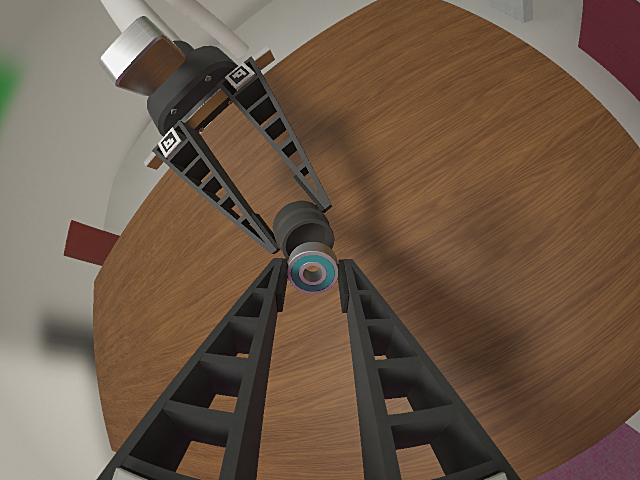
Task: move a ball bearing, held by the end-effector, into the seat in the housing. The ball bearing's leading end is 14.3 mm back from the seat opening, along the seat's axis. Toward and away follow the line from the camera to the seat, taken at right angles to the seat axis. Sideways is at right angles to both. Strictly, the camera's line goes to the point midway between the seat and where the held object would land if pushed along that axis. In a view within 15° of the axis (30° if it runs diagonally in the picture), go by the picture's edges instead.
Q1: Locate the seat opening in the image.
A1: (308, 244)
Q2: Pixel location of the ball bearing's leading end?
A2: (312, 263)
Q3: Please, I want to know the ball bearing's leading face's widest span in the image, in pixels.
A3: 49
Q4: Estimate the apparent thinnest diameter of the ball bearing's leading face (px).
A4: 42
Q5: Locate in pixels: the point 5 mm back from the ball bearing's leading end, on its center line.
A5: (312, 269)
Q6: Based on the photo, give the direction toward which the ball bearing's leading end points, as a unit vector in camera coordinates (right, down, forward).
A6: [-0.01, -0.44, 0.90]
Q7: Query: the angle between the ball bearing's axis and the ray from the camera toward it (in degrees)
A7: 31
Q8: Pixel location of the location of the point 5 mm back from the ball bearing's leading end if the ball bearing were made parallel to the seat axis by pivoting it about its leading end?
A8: (315, 269)
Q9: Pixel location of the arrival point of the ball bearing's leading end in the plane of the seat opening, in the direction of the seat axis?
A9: (305, 248)
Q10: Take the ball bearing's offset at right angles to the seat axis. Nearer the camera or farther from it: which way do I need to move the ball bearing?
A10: Nearer the camera.
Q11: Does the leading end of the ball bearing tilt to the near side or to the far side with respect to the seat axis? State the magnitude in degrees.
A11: 11° to the far side
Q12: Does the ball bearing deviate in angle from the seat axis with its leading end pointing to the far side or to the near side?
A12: far side
